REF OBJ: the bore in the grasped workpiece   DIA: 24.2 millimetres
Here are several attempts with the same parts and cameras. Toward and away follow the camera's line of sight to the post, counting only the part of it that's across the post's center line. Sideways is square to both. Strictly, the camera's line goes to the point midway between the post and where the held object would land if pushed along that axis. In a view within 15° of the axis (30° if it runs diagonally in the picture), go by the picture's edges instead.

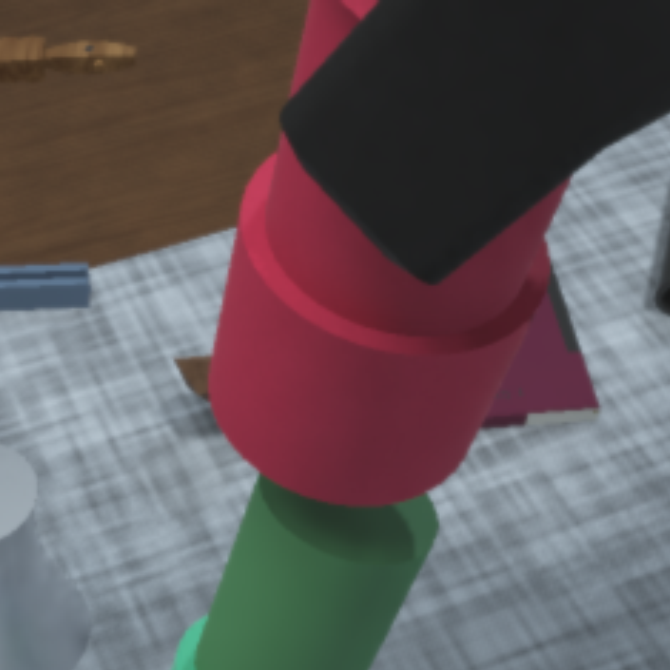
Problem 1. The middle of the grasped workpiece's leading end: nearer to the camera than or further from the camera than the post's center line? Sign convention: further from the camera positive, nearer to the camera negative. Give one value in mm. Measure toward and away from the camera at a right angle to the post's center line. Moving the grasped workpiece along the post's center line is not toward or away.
0.2
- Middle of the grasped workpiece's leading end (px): (342,397)
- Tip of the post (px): (349,499)
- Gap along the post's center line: 12.4 mm

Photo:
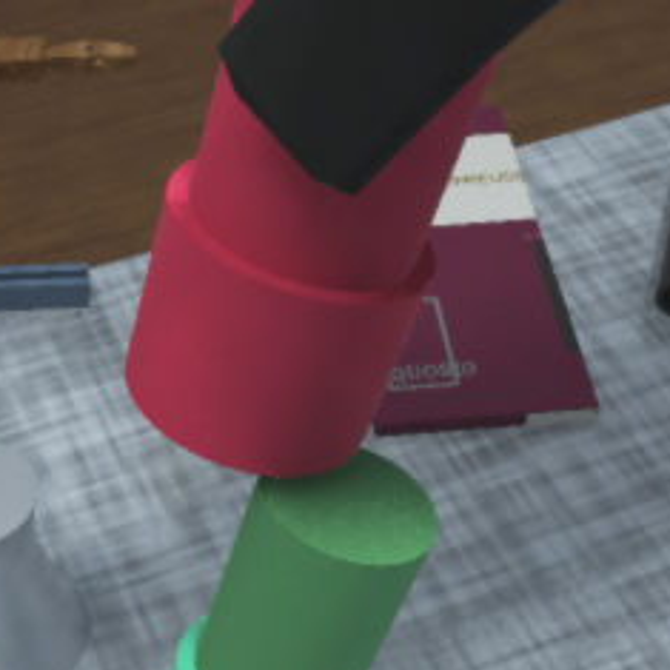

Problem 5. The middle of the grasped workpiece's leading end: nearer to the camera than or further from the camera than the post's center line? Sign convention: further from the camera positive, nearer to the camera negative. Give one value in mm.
8.6
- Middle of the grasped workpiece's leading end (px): (246,396)
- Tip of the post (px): (349,499)
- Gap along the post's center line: 2.7 mm

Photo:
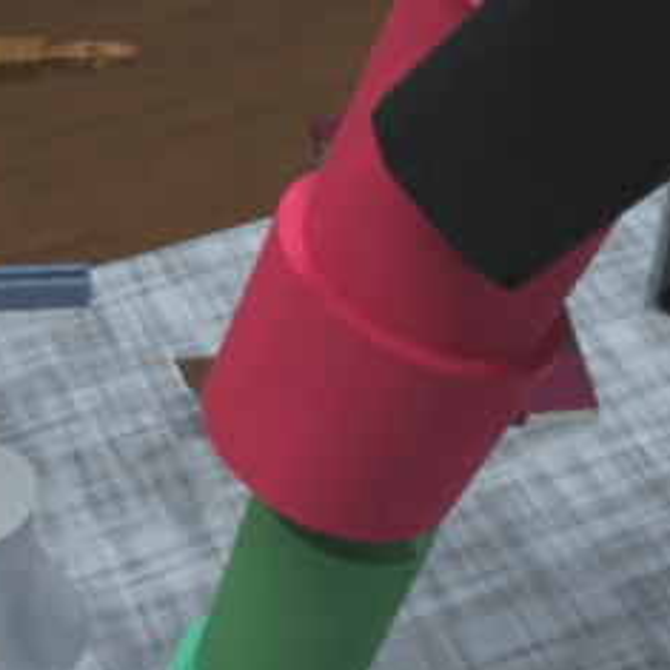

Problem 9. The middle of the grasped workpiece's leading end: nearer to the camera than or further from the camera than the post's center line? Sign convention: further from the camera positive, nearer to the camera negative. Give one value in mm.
-5.3
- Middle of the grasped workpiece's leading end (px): (332,438)
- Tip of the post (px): (349,499)
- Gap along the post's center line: 10.5 mm

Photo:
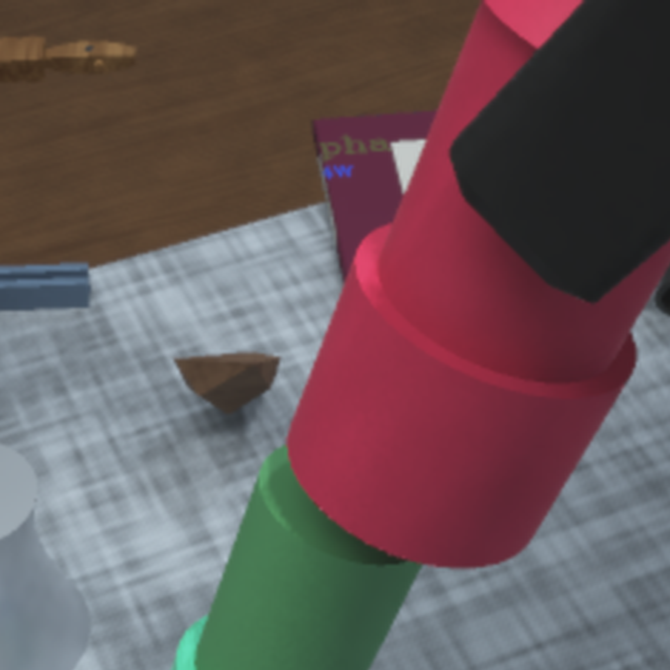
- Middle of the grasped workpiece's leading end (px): (413,476)
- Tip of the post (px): (349,499)
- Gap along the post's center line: 6.4 mm

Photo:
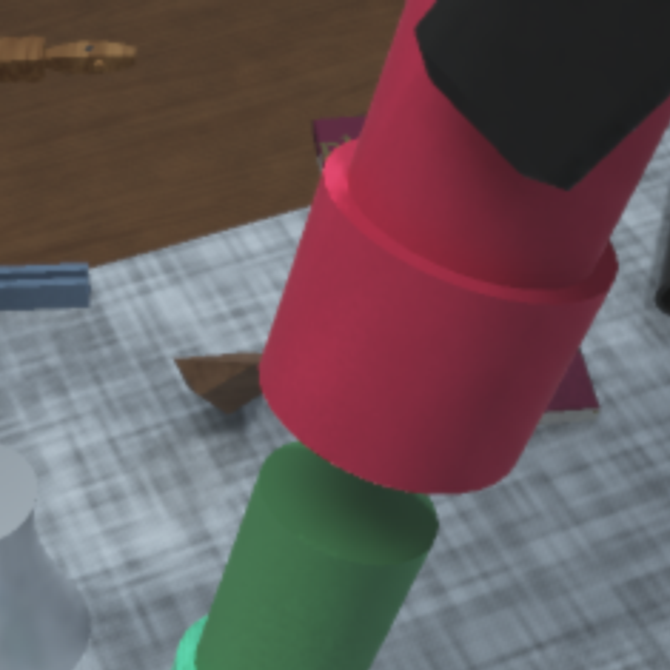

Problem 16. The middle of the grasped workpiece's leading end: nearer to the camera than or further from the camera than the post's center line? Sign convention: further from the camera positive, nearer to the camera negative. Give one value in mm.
0.0
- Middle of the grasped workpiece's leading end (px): (390,405)
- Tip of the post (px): (349,499)
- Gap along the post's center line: 13.8 mm

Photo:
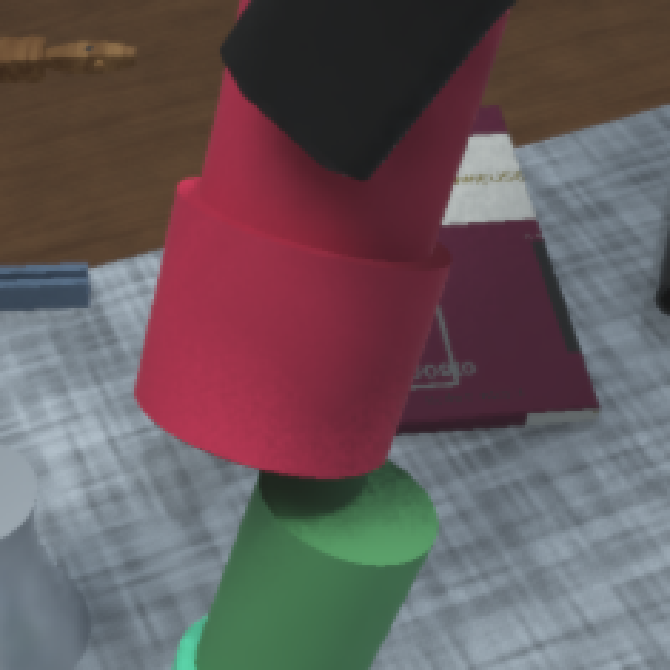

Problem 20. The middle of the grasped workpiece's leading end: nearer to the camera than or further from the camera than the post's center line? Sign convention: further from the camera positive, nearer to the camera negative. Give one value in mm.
1.5
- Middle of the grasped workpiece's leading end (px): (261,420)
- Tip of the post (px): (349,499)
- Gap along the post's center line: 4.9 mm
